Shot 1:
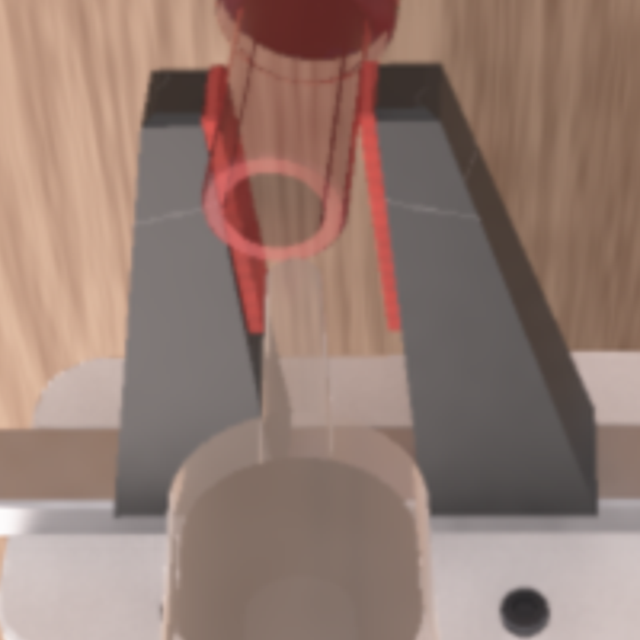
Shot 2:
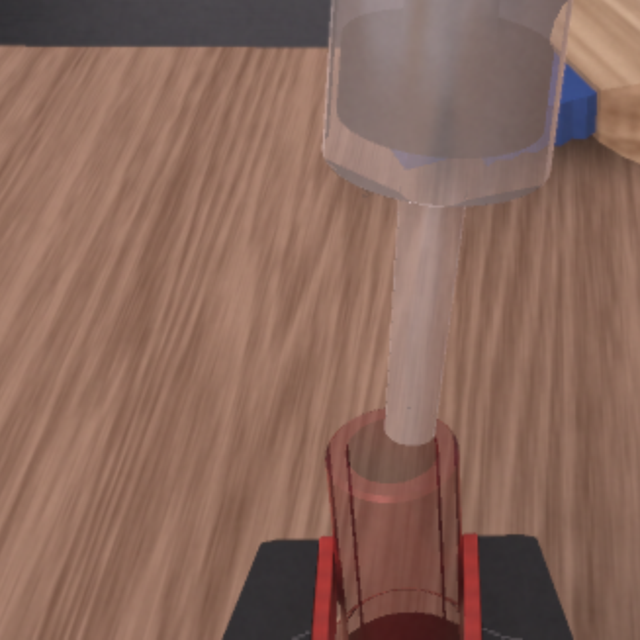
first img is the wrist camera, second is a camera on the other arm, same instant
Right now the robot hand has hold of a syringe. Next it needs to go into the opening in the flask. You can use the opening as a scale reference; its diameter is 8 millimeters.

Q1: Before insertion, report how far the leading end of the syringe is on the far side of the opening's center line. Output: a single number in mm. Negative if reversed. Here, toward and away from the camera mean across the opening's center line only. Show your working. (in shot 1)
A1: Shot 1: tip at [294, 279], opening at [273, 210]
Shot 2: tip at [409, 429], opening at [392, 449]
Let g be the gap along the axis, d the offset away from shot 1's camera, and s the offset to the right in shot 1
s ≈ 2.3 mm
In shot 1 it looks 4.9 mm out along the axis: 0.69 g + 0.73 d - 0.01 s = 4.9
In shot 2 it looks 1.4 mm out along the axis: 0.74 g - 0.64 d - 0.19 s = 1.4
Solving: g = 4.6 mm, d = 2.4 mm
Answer: +2.4
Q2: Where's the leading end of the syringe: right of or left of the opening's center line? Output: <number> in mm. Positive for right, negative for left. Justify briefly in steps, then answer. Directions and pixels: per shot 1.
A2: Tip at [294, 279], opening at [273, 210]
Gap along the axis ≈ 4.7 mm
Pushed straight in, it lands at [300, 237]
Its miss has a component of 30.1 px right
Scale that way ≈ 12.8 px/mm
Offset = 30.1 / 12.8 = 2.4 mm
Answer: +2.4
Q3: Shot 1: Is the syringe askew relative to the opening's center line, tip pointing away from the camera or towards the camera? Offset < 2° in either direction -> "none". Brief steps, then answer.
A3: If it were straight, the syringe would be seen about 45° from end-on
It's seen about 38° from end-on
Its tail end leans 45 - 38 = 7° towards the camera, so its tip points away from the camera
Answer: away
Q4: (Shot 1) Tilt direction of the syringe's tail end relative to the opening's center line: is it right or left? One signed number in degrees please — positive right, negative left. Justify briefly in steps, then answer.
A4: Tip at [294, 279]
30 mm back along its center line: [299, 569]
If it were straight, that would be at [247, 602]
The difference has a component of 45.9 px right
At about 15.39 px/mm, that's 45.9 / 15.39 = 3.0 mm
Its tail end leans asin(3.0 / 30) = 6° that way, so its tip points left
Answer: +6
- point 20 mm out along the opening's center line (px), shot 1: [242, 404]
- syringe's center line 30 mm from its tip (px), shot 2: [443, 88]
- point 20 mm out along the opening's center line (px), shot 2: [379, 254]
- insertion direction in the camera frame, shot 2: [0.04, 0.90, 0.43]
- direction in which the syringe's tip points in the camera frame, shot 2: [-0.09, 0.94, 0.34]
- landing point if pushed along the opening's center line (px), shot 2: [412, 473]
